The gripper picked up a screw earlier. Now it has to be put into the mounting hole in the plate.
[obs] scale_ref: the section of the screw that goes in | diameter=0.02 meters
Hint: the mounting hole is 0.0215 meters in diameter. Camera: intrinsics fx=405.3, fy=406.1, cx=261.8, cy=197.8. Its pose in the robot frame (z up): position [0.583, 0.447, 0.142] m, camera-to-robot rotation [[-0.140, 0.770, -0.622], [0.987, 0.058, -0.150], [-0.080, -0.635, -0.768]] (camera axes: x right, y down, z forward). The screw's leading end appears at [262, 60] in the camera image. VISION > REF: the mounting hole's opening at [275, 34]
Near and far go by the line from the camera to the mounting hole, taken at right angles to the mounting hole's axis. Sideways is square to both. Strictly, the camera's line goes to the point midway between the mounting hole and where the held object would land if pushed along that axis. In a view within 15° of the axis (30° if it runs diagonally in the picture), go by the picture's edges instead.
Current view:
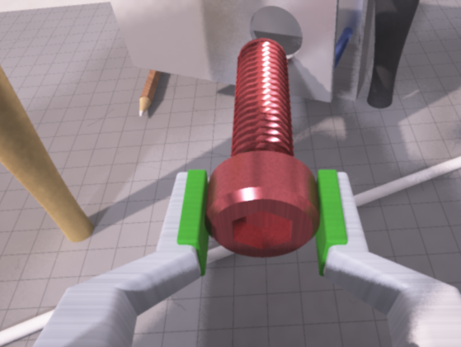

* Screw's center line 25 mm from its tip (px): [262, 99]
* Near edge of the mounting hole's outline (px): [290, 13]
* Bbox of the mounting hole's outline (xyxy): [249, 5, 302, 59]
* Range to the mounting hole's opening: 16.6 cm
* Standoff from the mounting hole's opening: 4.8 mm
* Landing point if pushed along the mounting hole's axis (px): [266, 53]

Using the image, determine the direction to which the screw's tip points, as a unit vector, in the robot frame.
[-0.99, -0.14, 0.00]

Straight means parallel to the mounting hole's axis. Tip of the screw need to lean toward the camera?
Yes

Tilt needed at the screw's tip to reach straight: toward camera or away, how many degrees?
Toward, 13°

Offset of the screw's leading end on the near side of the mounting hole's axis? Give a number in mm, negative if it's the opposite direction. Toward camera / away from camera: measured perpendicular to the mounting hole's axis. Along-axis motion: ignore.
-9.8

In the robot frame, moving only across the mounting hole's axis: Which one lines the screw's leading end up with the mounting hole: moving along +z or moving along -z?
+z

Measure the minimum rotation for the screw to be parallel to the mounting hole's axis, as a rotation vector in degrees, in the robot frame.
[0, 0, -22]

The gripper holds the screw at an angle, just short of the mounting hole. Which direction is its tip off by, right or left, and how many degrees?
Left, 18 degrees

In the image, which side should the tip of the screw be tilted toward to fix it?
Right
